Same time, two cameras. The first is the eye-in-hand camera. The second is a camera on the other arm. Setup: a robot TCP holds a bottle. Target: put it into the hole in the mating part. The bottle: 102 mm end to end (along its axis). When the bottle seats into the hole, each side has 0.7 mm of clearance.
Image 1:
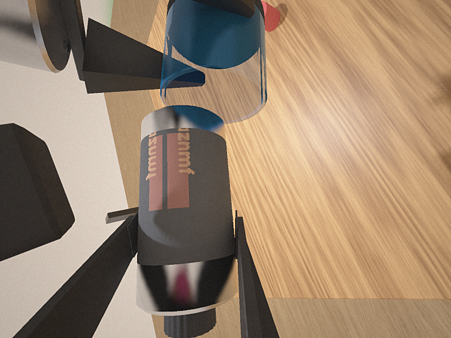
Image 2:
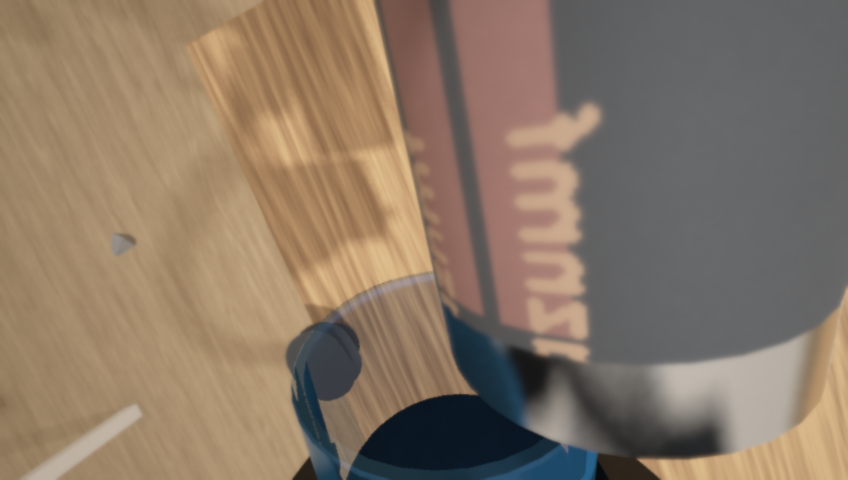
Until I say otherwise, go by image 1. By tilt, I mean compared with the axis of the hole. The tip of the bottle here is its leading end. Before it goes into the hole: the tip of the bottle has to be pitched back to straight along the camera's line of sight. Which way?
Toward the lens
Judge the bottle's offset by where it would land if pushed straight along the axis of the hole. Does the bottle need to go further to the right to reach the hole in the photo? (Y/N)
Y
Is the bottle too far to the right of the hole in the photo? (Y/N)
N
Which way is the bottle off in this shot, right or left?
It's off to the left.
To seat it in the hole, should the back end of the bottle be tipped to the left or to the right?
left
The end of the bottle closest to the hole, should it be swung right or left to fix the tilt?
It should be swung right.
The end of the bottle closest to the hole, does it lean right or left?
It leans left.
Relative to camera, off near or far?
Far
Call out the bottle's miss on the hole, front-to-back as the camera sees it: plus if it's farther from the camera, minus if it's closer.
+21 mm
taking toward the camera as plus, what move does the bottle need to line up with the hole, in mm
+21 mm
